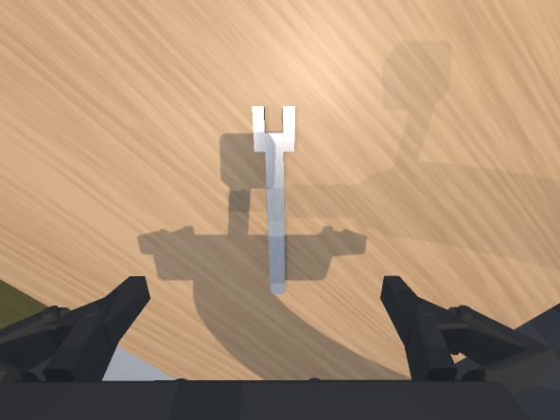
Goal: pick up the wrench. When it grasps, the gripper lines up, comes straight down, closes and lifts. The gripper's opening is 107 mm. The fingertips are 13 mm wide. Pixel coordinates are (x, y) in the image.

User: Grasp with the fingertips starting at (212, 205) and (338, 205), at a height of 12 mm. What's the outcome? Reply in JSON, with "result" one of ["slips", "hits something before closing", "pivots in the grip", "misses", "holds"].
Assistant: {"result": "misses"}
